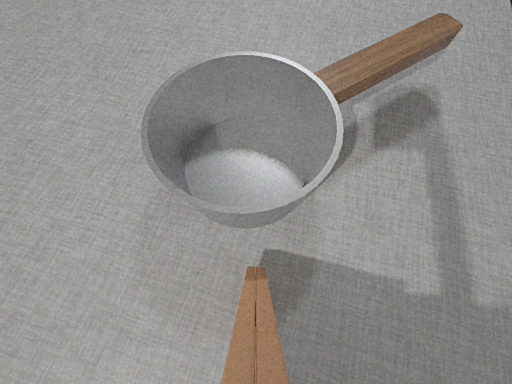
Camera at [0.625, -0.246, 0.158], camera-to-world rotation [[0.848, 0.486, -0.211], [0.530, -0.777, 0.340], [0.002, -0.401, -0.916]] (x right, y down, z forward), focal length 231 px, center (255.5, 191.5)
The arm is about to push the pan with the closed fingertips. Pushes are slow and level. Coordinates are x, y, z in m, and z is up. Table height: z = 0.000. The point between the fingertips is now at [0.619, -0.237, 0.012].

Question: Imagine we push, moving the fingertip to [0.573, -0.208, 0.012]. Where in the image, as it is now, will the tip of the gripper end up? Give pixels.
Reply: [220, 197]

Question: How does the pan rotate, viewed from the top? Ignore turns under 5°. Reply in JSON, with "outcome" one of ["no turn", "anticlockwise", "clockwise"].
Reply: {"outcome": "clockwise"}

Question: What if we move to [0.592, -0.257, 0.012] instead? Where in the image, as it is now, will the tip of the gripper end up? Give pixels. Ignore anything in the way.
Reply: [199, 280]

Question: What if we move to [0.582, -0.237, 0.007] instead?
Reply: [207, 242]

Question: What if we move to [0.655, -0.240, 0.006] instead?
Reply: [305, 314]
